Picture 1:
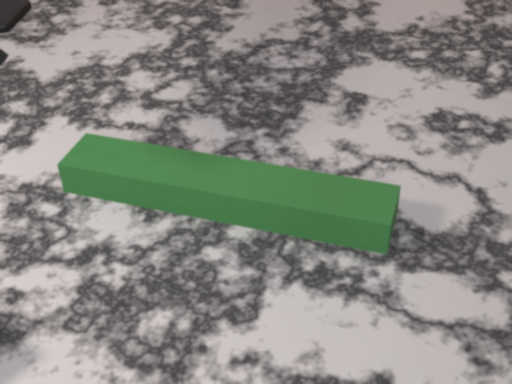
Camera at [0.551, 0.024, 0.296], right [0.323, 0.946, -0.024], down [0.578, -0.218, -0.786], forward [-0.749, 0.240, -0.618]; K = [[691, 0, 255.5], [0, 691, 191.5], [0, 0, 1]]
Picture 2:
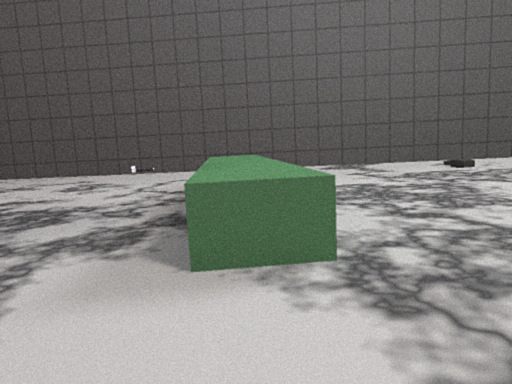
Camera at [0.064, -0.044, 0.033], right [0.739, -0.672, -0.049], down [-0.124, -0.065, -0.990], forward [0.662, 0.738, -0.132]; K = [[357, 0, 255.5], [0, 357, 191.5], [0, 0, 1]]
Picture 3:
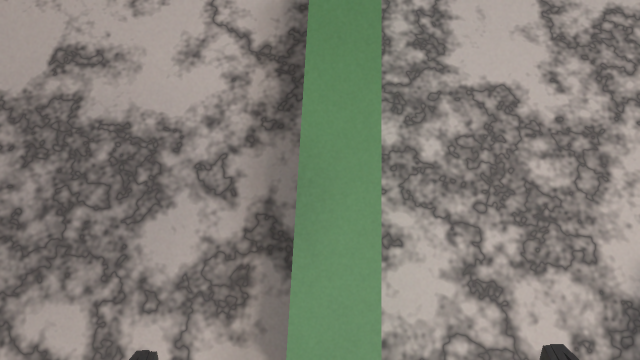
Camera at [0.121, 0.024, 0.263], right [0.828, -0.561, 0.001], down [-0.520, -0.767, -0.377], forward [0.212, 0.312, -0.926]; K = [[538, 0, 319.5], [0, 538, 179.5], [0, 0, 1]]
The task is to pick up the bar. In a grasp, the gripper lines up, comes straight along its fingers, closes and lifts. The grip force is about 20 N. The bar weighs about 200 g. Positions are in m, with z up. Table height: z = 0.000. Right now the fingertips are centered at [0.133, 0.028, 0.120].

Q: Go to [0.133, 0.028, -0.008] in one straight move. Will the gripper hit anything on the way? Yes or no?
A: Yes
